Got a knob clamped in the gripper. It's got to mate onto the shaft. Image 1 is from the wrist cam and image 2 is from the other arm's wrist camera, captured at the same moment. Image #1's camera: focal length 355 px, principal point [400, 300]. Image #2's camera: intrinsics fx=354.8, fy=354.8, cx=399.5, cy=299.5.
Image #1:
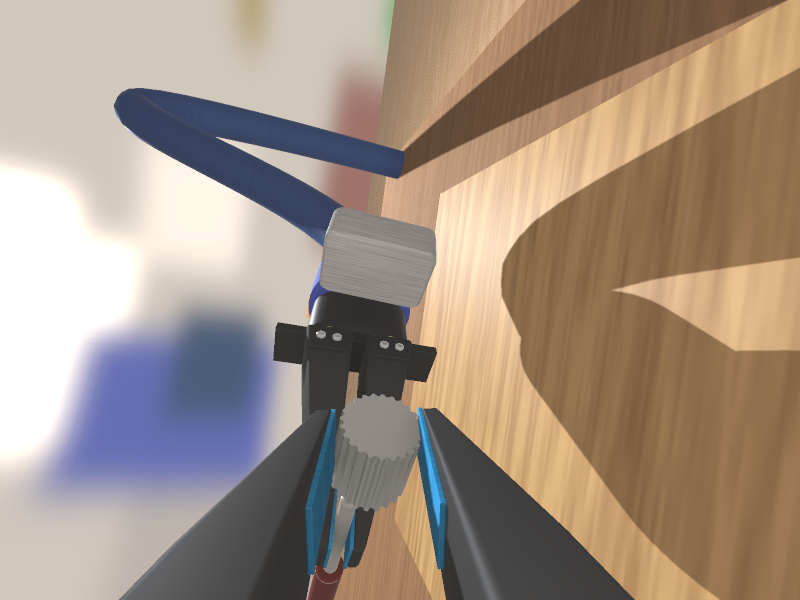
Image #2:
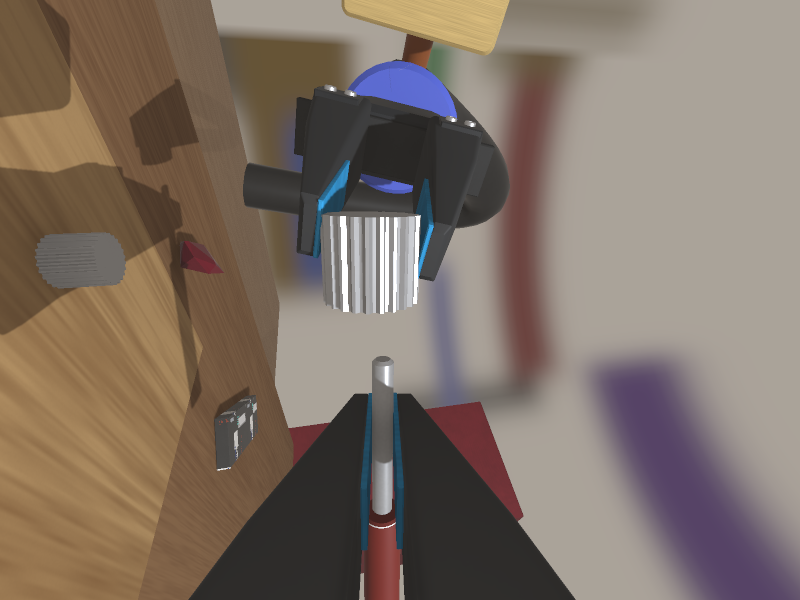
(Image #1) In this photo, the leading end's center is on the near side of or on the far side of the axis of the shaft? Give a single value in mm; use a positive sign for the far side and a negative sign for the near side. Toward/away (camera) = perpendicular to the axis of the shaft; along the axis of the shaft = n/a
-0.5
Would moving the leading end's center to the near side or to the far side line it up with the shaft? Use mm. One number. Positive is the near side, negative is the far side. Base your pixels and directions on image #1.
-0.5
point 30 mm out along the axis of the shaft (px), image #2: [383, 237]
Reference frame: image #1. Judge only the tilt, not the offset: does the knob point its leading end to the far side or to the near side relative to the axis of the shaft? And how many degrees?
near side, 3°
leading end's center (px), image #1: [368, 472]
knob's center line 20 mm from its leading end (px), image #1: [382, 424]
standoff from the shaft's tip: 15.2 mm
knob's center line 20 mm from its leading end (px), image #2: [370, 214]
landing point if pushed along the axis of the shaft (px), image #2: [371, 357]
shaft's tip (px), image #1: [350, 497]
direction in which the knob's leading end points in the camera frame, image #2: [-0.02, 0.96, 0.29]
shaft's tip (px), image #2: [382, 358]
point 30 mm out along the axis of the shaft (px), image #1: [368, 435]
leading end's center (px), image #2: [371, 298]
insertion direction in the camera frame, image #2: [-0.02, 0.97, 0.24]
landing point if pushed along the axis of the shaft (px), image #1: [358, 502]
